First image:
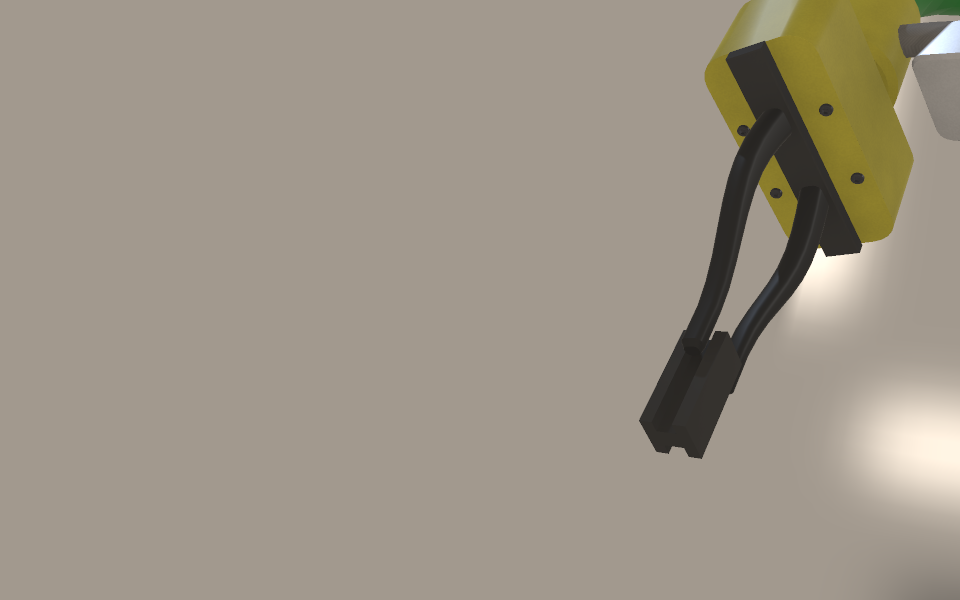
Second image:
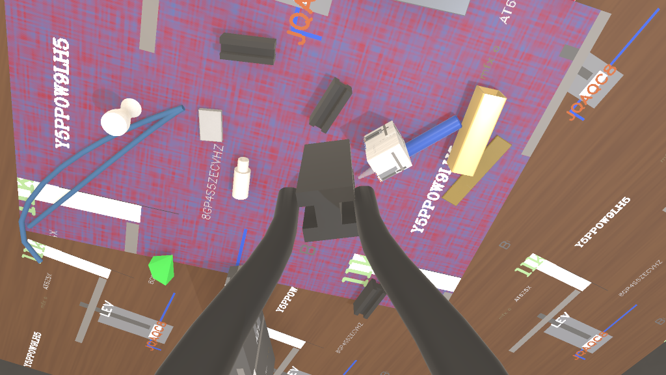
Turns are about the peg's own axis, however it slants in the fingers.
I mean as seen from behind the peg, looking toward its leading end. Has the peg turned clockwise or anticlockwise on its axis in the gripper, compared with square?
anticlockwise
